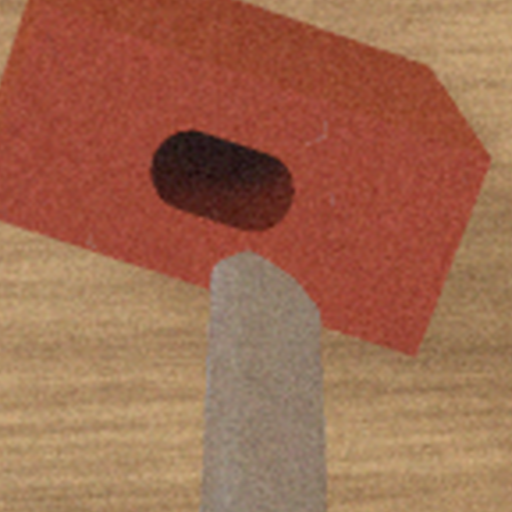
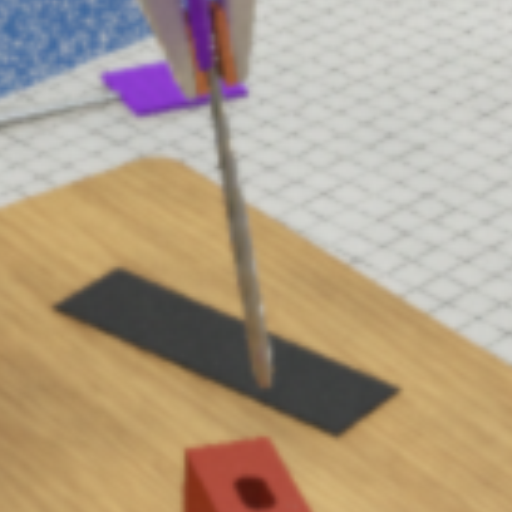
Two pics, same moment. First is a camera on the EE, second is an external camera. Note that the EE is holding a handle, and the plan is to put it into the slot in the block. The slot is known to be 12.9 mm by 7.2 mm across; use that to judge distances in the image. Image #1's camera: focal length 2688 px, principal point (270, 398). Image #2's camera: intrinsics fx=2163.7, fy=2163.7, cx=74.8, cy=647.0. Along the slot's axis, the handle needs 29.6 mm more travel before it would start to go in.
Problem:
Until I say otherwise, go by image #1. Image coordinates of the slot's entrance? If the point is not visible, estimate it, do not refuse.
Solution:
(222, 181)
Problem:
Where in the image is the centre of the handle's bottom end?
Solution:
(266, 275)
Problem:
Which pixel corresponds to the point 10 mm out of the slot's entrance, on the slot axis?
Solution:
(228, 208)
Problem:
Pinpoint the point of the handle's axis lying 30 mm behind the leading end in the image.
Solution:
(265, 470)
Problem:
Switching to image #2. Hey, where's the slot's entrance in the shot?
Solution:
(254, 493)
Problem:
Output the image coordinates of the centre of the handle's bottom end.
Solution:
(265, 379)
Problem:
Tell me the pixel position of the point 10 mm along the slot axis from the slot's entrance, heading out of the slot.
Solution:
(257, 454)
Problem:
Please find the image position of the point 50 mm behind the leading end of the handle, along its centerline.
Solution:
(227, 164)
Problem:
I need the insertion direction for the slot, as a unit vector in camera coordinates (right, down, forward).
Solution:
[0.00, 0.77, 0.64]
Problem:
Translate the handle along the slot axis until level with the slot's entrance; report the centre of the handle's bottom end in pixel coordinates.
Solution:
(257, 498)
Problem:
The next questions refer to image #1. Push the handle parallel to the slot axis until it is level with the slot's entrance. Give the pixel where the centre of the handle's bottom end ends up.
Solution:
(244, 189)
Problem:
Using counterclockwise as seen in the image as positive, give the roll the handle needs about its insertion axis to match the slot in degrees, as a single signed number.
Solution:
16
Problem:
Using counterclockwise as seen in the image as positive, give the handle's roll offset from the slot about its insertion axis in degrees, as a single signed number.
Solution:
-16
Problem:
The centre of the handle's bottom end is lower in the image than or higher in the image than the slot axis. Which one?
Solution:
Lower
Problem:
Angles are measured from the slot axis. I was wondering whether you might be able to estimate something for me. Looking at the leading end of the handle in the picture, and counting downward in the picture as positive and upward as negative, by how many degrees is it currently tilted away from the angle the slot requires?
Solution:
-11°
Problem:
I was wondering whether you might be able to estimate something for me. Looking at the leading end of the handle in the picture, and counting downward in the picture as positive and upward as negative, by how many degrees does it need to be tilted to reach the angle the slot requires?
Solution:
+11°
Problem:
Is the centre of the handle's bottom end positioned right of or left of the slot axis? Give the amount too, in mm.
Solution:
Right, 2 mm
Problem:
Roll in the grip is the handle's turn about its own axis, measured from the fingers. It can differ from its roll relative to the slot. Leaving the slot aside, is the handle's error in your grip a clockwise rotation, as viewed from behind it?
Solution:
Yes
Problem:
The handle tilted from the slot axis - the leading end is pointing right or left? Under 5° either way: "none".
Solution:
none
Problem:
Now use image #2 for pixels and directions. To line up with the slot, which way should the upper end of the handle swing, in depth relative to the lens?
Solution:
Away from the lens
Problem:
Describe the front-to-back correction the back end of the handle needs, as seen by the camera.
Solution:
Leaning away from the camera
